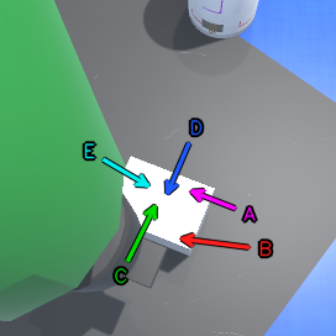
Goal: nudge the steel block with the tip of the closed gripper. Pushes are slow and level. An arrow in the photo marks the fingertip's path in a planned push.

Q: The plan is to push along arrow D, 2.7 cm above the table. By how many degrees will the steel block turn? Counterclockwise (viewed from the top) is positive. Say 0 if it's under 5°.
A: 0

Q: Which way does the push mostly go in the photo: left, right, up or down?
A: down

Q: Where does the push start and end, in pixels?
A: From (188, 144) to (167, 192)
